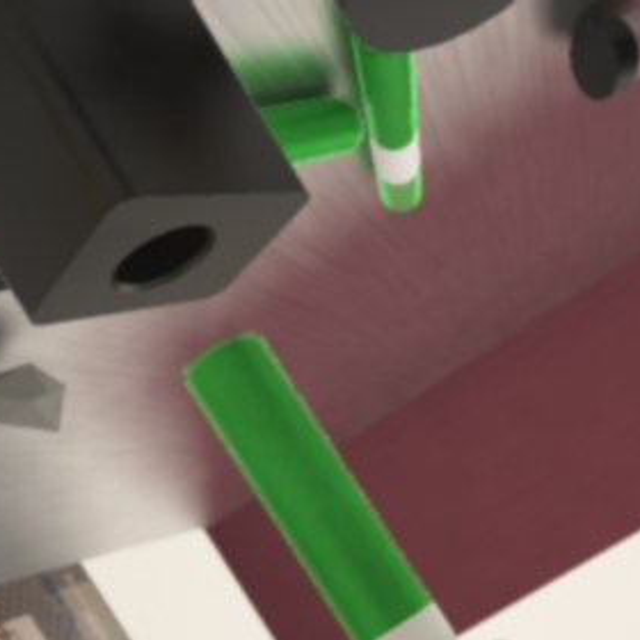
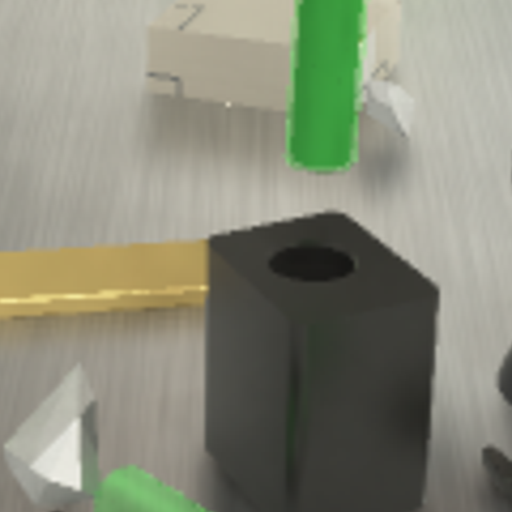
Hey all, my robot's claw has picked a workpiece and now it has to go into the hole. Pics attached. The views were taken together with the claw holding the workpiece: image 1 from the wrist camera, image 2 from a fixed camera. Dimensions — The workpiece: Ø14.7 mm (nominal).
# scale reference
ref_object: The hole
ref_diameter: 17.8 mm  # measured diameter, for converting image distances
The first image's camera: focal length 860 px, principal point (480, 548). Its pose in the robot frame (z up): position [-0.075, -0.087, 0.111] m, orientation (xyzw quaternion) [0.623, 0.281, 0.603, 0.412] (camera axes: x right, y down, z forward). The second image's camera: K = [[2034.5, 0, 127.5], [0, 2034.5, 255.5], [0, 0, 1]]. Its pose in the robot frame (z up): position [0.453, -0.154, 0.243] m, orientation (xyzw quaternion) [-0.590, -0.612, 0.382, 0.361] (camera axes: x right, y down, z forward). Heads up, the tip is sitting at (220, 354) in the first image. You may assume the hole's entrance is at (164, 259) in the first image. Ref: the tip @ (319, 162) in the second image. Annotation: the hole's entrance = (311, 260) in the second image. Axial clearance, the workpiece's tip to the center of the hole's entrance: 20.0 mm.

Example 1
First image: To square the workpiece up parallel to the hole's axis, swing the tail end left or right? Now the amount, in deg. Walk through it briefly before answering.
Tip at (220, 354)
50 mm back along its center line: (384, 607)
If it were straight, that would be at (379, 610)
The difference has a component of 5.4 px right
At about 6.0 px/mm, that's 5.4 / 6.0 = 0.9 mm
Its tail end leans asin(0.9 / 50) = 1° that way, so its tip points left
Answer: Left, 1°
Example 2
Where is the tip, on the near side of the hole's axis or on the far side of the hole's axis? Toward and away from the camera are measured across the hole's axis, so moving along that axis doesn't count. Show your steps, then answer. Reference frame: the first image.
The first image: tip at (220, 354), hole at (164, 259)
The second image: tip at (319, 162), hole at (311, 260)
Let g be the gap along the axis, d the offset away from the first image's camera, and s the offset to the right in the first image
s ≈ -0.5 mm
In the first image it looks 16.5 mm out along the axis: 0.93 g + 0.37 d = 16.5
In the second image it looks 20.3 mm out along the axis: 0.89 g - 0.43 d - 0.11 s = 20.3
Solving: g = 20.0 mm, d = -5.7 mm
Answer: Near side
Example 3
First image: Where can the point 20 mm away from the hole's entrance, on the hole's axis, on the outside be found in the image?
(228, 361)
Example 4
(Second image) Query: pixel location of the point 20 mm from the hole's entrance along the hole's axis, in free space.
(314, 173)
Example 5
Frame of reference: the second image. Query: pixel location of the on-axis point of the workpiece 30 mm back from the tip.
(329, 23)
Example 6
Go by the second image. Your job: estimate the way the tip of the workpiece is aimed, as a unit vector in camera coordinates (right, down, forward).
[-0.03, 0.92, 0.40]
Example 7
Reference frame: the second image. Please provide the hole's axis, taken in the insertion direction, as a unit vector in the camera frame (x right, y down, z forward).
[0.01, 0.89, 0.45]
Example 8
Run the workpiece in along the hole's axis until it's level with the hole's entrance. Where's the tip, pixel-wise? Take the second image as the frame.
(316, 248)
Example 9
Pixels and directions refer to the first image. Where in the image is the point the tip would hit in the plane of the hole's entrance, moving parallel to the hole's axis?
(154, 249)
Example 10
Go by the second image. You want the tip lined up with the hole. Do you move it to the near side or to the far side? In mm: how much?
Near side, 5.5 mm
